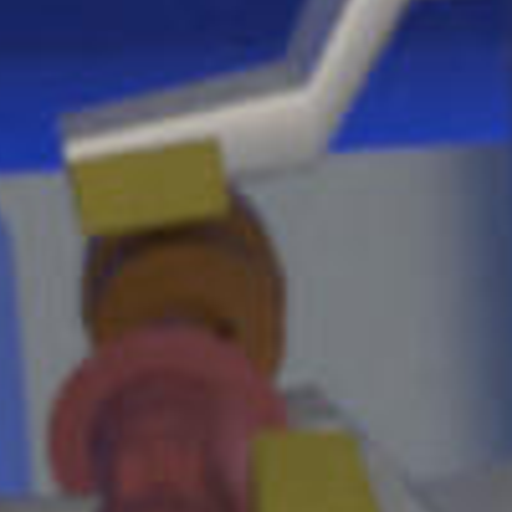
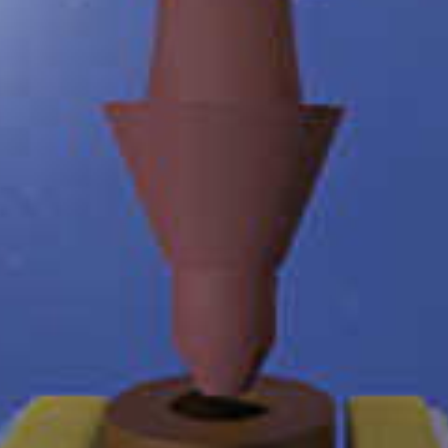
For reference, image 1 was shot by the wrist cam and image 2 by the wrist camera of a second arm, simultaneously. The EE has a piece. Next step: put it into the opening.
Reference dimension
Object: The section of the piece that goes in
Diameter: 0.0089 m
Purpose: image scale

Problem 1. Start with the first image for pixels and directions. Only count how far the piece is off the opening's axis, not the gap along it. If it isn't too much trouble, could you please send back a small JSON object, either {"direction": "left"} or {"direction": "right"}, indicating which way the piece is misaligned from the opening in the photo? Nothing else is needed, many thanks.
{"direction": "left"}

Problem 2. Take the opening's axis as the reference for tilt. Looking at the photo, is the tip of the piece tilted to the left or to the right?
To the right.
